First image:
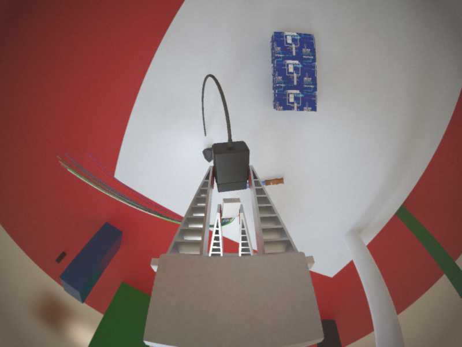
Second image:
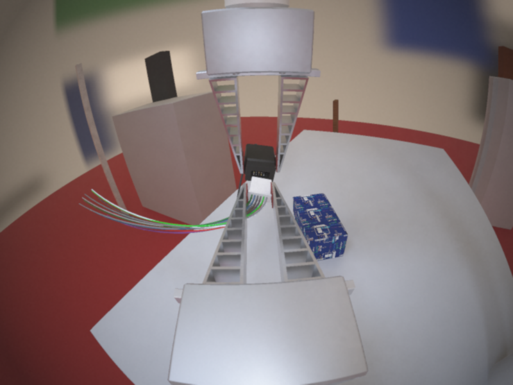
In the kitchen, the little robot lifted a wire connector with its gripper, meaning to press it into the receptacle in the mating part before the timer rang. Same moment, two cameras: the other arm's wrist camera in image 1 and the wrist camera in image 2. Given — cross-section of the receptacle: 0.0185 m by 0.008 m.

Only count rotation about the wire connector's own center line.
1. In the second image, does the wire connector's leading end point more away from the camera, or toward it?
away

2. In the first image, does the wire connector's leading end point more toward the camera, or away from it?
toward

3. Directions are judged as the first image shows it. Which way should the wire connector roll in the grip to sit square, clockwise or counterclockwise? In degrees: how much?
11 deg clockwise

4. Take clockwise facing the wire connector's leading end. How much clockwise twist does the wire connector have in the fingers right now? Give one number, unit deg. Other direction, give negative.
-11
